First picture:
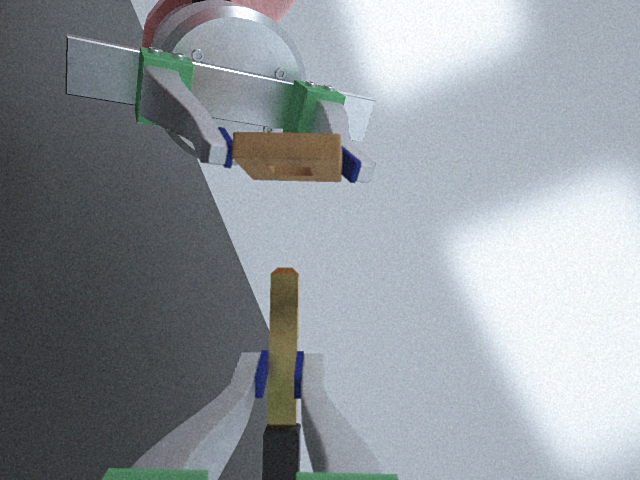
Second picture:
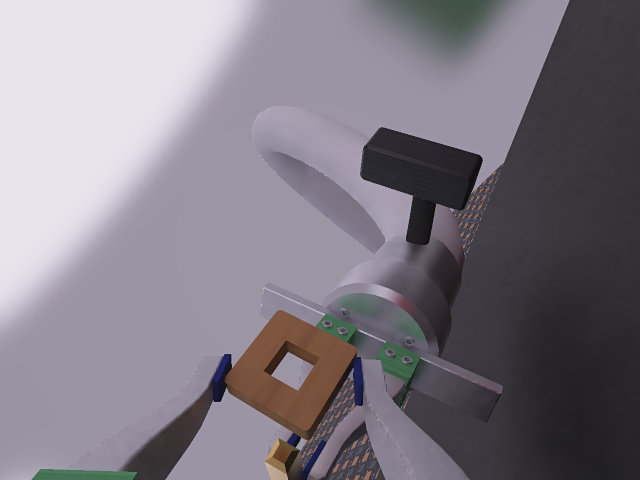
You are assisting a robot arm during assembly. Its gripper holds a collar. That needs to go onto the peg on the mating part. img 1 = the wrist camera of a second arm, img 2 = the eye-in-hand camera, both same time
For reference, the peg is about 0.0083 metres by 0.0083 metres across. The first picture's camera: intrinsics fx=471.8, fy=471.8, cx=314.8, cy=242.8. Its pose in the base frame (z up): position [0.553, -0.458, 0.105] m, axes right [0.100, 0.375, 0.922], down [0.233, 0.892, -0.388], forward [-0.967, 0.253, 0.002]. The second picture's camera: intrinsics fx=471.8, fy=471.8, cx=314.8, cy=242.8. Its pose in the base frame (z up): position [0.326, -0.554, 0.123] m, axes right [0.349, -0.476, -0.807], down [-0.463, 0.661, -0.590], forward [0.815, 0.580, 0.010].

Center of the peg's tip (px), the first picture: (285, 267)
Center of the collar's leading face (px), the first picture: (291, 171)
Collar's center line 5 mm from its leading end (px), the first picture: (292, 153)
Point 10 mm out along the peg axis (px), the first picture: (286, 235)
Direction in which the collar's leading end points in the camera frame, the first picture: [-0.04, 1.00, -0.07]
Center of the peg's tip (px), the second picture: (281, 453)
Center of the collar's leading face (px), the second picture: (293, 375)
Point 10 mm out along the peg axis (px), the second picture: (279, 443)
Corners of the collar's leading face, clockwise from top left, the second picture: (280, 320), (358, 360), (308, 442), (226, 392)
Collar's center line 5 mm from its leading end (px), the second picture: (292, 367)
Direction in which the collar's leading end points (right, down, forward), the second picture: [0.04, 0.68, 0.73]
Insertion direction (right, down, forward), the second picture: [0.03, 0.65, 0.76]
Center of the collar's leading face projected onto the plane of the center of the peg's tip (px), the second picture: (298, 410)
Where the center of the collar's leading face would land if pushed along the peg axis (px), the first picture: (289, 265)
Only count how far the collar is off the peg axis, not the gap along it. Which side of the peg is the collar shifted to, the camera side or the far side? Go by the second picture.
The far side, 12 mm.
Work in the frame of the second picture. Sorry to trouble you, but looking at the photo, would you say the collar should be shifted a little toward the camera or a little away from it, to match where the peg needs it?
toward
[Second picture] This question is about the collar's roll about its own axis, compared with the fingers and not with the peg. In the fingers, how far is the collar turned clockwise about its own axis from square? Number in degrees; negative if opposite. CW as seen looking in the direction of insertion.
29
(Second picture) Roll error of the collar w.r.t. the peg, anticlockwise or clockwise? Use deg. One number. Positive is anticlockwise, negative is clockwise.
-3
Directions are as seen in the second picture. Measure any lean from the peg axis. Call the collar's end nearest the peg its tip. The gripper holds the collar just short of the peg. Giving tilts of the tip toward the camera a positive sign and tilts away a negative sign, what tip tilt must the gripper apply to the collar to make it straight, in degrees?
-2°
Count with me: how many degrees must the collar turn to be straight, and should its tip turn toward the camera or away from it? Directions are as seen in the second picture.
2 degrees, away from the camera.
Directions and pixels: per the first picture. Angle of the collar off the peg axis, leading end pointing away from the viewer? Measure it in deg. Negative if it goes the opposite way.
2
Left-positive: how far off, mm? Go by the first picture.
-1 mm
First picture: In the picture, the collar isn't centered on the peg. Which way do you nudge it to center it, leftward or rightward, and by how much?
Leftward, 1 mm
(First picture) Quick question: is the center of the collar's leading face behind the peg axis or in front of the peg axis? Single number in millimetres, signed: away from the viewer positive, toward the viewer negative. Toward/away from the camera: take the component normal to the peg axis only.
-15
